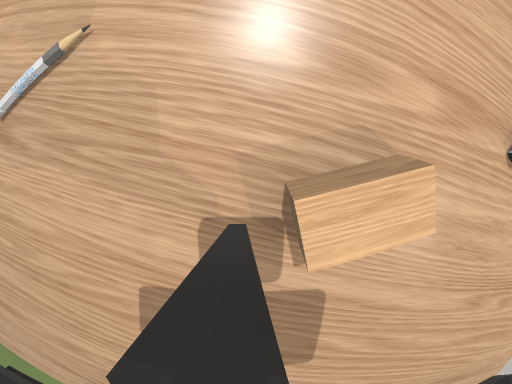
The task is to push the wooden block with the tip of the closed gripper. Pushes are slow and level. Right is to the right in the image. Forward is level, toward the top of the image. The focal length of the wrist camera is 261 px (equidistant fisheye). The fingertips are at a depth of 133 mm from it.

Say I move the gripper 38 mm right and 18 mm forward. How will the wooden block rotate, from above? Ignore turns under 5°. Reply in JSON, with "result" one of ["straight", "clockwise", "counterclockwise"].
{"result": "clockwise"}

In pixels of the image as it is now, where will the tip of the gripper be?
[314, 201]

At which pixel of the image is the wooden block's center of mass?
[361, 207]

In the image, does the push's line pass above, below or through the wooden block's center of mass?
Above it
